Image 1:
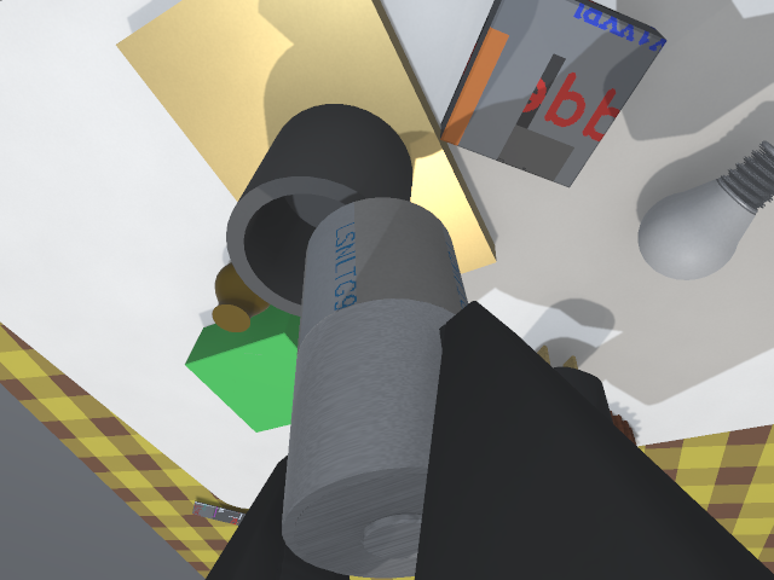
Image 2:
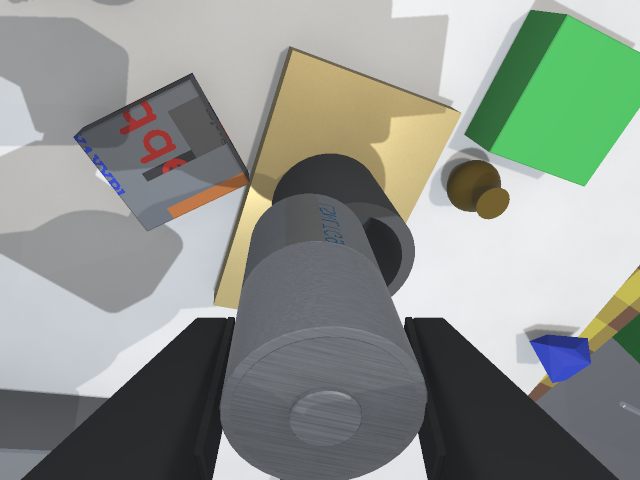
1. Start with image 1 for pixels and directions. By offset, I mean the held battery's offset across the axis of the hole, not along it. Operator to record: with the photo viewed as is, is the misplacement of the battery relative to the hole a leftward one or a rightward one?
Rightward

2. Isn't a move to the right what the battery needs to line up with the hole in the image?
No

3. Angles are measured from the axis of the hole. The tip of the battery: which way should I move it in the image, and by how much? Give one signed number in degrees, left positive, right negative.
-9°

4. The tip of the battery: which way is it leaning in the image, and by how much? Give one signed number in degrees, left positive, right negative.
9°

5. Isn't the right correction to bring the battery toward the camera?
No

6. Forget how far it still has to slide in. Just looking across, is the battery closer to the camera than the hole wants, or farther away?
closer
